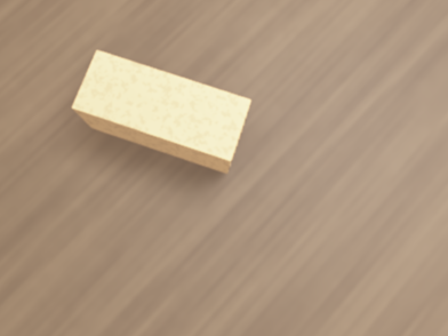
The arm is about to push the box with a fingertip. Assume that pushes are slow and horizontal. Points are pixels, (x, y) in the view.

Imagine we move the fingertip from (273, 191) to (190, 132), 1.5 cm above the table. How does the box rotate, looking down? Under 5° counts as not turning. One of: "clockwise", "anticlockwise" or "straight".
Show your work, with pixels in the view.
In the view, it goes mostly left.
The center of mass is at (165, 115).
The push's line passes through the center of mass.
Pushing left, through the center of mass, slides it with almost no turn.
Answer: straight
